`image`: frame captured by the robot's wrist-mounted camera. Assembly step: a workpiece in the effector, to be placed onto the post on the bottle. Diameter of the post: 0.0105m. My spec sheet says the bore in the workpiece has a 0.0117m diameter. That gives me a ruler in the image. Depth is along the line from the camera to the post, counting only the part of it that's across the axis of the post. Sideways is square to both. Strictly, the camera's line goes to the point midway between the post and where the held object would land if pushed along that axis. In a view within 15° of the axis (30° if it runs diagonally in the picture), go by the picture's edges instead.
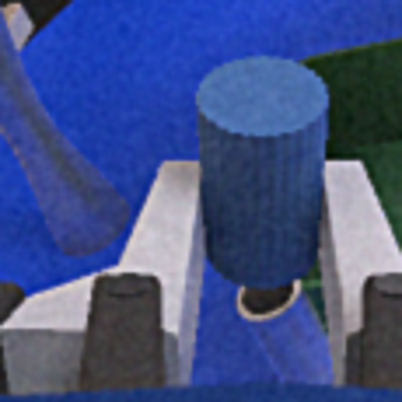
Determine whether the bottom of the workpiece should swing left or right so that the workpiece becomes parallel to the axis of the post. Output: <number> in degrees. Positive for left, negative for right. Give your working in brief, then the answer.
Bottom at (262, 245)
20 mm back along its center line: (262, 136)
If it were straight, that would be at (206, 142)
The difference has a component of 51.1 px right
At about 7.87 px/mm, that's 51.1 / 7.87 = 6.5 mm
Its upper end leans asin(6.5 / 20) = 19° that way, so its bottom points left
Final answer: -19
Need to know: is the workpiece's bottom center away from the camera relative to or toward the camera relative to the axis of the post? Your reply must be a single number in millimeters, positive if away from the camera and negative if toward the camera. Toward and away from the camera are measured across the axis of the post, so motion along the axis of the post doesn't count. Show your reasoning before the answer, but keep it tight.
Bottom at (262, 245), post at (267, 292)
Gap along the axis ≈ 12.2 mm
Pushed straight on, it lands at (291, 299)
Its miss has a component of 17.9 px toward the camera
Scale that way ≈ 4.68 px/mm
Offset = 17.9 / 4.68 = 3.8 mm
Final answer: -3.8
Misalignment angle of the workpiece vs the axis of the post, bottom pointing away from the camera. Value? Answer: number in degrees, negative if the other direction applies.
9
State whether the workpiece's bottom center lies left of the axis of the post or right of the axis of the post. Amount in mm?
Right, 2.6 mm
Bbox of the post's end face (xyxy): [235, 266, 300, 319]
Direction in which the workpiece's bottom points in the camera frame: [0.00, 0.72, 0.69]
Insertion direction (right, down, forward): [0.35, 0.69, 0.63]
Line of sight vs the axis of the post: 46°
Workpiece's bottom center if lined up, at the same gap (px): (237, 239)
